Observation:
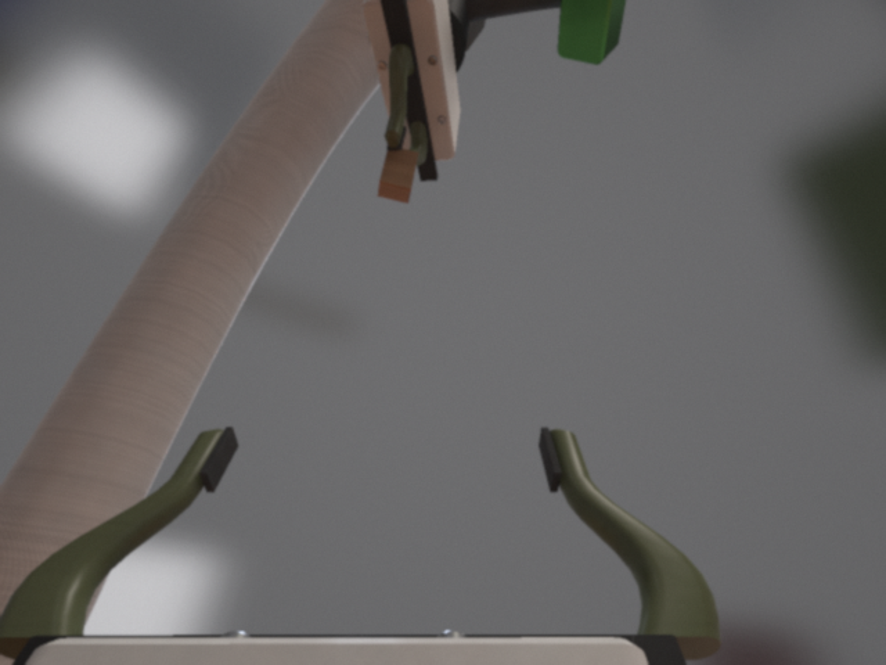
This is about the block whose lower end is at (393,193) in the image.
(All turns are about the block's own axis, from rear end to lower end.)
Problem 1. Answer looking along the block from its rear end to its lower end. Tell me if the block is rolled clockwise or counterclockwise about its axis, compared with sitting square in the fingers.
Counterclockwise

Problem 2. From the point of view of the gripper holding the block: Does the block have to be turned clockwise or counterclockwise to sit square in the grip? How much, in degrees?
Clockwise, 21°

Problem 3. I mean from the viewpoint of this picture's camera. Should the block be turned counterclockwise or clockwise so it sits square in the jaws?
Counterclockwise

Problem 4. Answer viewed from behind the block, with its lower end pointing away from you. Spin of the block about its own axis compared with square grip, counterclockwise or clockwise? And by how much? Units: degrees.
Counterclockwise, 21°

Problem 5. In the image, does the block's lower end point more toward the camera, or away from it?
Toward
